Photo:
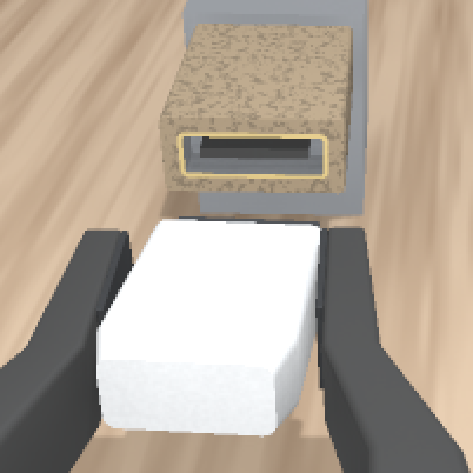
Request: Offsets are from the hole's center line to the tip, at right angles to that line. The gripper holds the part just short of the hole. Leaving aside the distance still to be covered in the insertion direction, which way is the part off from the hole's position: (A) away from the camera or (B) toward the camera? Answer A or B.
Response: A
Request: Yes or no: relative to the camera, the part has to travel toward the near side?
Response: Yes
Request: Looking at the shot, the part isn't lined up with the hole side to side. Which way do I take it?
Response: Left
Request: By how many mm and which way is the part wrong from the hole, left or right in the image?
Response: 2.1 mm right
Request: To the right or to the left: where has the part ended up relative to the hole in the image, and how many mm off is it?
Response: To the right, 2.1 mm
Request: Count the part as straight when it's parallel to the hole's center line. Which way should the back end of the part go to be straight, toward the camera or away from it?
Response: Away from the camera, by 4.4°.
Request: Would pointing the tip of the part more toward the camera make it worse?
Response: No
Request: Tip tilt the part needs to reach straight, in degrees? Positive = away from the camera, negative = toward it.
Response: -4.4°
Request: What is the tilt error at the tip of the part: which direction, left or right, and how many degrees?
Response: Right, 5.3°
